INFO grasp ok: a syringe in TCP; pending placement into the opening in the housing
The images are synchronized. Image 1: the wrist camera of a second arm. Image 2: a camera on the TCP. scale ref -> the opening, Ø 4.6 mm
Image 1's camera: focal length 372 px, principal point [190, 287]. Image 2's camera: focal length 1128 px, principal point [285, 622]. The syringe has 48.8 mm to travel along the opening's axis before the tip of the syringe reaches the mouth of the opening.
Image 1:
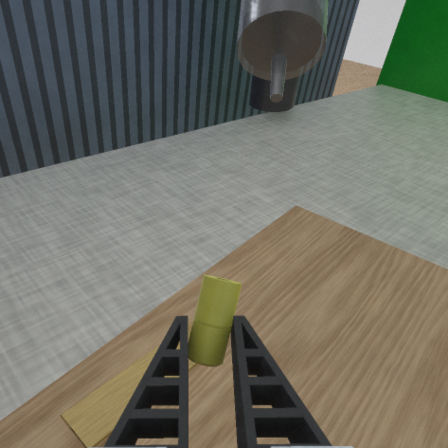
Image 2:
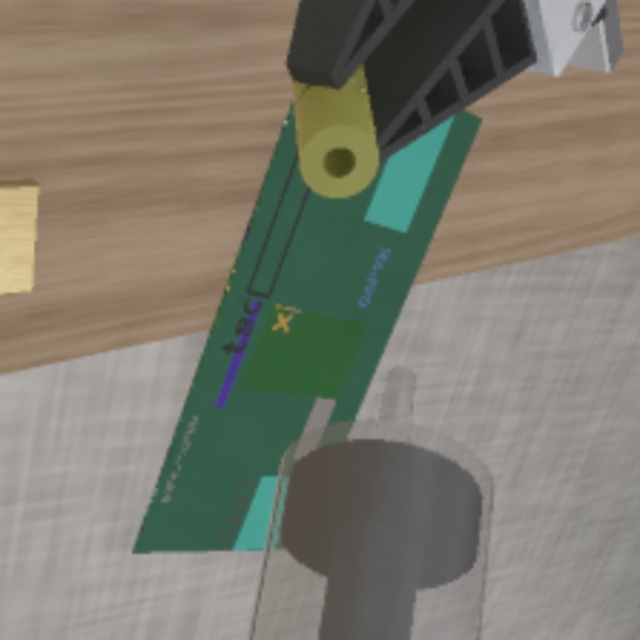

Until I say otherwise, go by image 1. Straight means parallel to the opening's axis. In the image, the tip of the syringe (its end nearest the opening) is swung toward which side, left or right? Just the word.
right
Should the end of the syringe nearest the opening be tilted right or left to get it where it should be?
left
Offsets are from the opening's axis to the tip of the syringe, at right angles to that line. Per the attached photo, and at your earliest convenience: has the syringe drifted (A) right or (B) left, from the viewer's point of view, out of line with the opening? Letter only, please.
A
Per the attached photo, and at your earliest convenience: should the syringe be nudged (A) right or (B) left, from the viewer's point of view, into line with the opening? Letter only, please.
B
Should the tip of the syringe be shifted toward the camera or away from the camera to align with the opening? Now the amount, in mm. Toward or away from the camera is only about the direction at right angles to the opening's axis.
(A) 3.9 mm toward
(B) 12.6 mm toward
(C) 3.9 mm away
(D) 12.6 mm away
C
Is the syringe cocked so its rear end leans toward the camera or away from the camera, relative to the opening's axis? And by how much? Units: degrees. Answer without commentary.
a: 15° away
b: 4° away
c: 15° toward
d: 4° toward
a
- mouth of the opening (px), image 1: [222, 279]
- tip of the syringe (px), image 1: [276, 98]
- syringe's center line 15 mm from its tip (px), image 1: [280, 47]
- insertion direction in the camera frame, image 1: [-0.22, 0.97, 0.10]
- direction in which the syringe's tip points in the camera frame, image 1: [-0.11, 0.98, -0.17]
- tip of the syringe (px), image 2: [401, 375]
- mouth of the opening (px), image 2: [339, 162]
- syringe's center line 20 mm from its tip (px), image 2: [379, 529]
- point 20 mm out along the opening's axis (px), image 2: [351, 248]
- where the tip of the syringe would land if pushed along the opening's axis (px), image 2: [362, 136]
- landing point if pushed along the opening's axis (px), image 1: [232, 282]
